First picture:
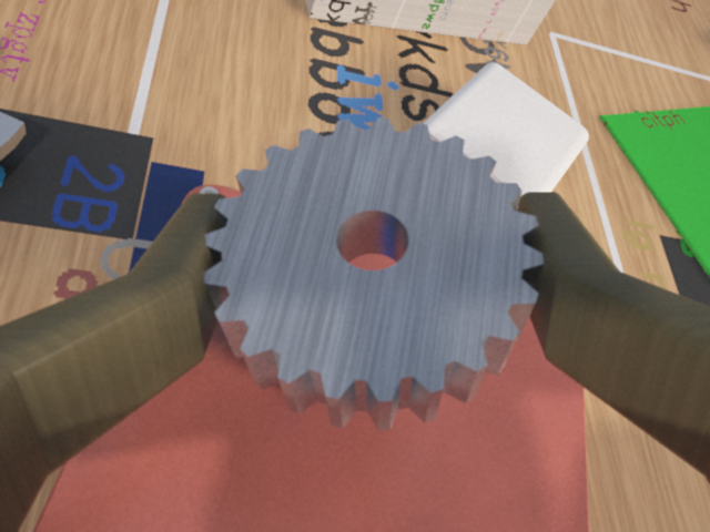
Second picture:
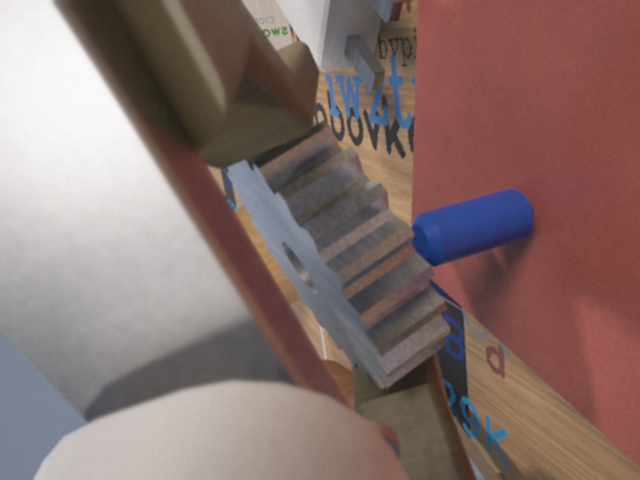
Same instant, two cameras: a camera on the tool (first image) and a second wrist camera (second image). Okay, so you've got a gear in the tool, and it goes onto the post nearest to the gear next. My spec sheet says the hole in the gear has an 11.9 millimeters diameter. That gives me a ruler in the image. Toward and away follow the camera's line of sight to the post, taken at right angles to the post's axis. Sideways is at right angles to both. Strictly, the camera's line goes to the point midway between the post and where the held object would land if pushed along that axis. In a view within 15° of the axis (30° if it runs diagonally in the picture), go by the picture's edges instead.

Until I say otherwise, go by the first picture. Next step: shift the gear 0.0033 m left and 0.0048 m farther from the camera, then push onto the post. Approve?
No. That move goes the wrong way. Swing the gear's rear end 16.4 degrees right and 9.3 degrees farther from the camera, pivoting on its leading end. Shift the gear 0.0033 m left and 0.0048 m closer to the camera. Then guide it straight on.
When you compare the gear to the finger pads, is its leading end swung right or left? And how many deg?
0.0 degrees
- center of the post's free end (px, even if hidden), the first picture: (327, 321)
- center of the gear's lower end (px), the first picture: (372, 281)
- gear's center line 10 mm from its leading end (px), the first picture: (372, 250)
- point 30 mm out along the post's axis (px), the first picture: (377, 235)
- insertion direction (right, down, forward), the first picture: [-0.31, 0.51, 0.80]
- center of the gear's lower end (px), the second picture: (355, 230)
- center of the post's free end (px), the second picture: (419, 242)
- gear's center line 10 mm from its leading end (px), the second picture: (314, 258)
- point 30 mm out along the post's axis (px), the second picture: (281, 283)
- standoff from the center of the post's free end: 0.0126 m
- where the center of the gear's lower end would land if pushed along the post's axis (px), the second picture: (410, 215)
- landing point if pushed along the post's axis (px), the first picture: (352, 312)
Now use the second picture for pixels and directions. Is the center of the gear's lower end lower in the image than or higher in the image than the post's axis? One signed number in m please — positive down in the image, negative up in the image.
-0.0058
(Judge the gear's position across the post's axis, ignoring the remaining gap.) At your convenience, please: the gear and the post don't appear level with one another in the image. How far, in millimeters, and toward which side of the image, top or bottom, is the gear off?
Toward the top, 5.8 mm
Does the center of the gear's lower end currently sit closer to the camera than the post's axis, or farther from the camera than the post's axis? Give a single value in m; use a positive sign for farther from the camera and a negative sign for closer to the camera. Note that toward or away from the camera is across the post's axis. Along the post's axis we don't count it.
0.0005
